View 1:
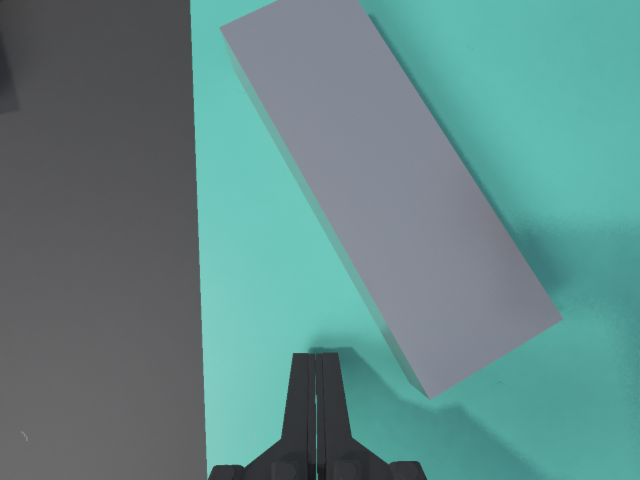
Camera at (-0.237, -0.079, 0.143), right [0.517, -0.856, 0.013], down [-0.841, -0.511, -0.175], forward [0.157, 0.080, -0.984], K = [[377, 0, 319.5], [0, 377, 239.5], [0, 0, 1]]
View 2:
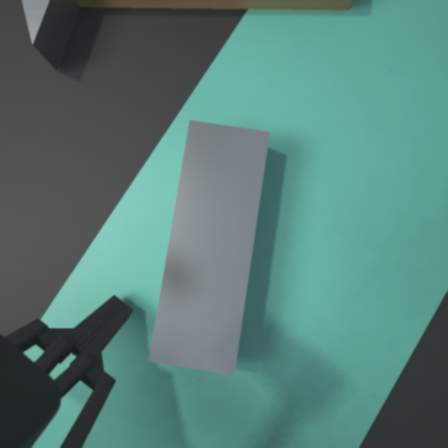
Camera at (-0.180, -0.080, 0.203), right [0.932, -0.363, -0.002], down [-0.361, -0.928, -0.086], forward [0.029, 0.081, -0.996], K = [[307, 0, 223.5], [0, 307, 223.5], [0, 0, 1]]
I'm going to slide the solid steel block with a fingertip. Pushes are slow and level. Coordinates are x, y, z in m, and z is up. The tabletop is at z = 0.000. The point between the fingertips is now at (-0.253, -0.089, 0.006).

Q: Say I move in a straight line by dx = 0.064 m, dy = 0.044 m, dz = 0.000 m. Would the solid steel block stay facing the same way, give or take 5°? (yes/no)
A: no

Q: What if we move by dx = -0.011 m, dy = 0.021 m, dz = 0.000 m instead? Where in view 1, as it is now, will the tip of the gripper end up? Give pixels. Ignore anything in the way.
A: (247, 359)
